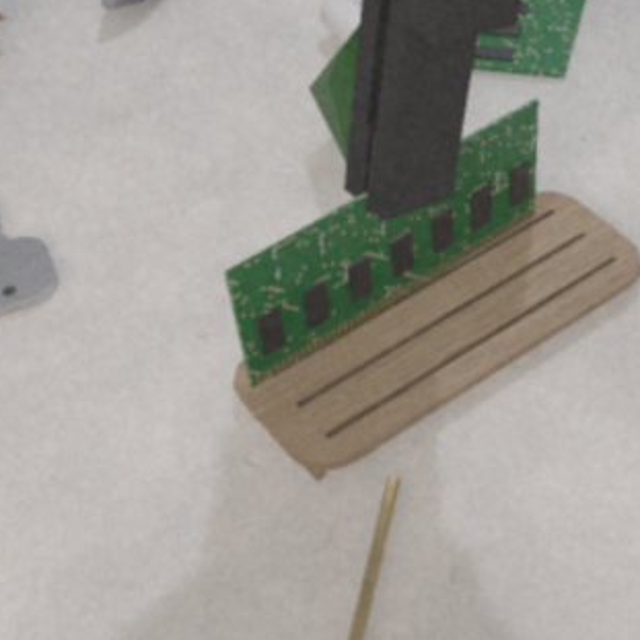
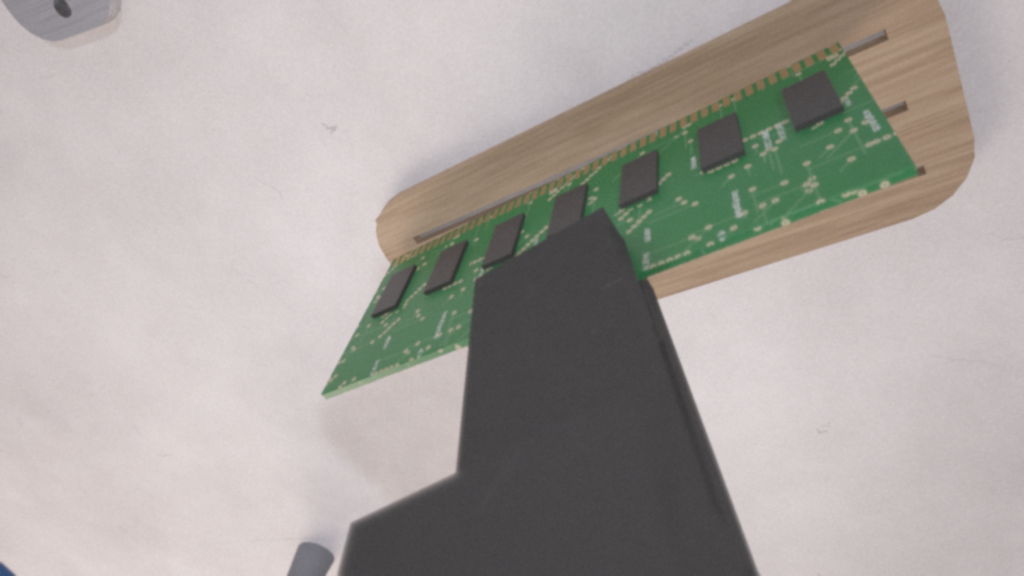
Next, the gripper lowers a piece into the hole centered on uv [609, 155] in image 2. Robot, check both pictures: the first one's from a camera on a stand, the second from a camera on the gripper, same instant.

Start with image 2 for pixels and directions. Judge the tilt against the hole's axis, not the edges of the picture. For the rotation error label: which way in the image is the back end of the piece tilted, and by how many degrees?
Right, 2°
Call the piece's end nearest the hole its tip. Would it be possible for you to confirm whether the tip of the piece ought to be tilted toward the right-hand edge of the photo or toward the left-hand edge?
It ought to be tilted toward the right-hand edge.
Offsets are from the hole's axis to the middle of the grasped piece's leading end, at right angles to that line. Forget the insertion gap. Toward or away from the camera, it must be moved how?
Toward the camera
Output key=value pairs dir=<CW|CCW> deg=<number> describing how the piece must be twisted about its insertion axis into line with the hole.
dir=CW deg=2
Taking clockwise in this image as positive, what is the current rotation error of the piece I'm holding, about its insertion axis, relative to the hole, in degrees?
-2°
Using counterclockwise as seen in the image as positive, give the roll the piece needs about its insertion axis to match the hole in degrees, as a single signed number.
-2
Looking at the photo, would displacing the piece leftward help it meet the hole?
No
